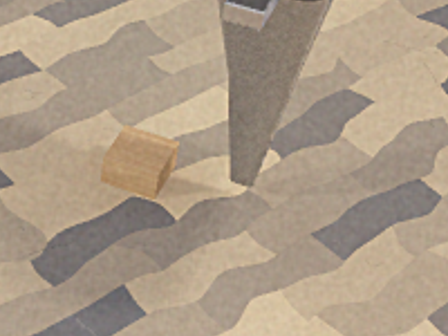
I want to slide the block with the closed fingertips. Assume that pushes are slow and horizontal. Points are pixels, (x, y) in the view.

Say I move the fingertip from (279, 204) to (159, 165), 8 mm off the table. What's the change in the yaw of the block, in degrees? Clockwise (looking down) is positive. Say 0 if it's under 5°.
0

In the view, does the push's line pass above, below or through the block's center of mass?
Through it

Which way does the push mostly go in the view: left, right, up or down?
left
